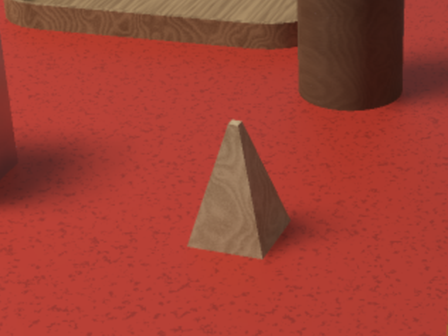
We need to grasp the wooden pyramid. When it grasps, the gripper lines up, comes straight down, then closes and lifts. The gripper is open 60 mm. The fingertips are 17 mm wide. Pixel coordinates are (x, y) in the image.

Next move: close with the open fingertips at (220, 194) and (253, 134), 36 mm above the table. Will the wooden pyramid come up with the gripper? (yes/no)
yes
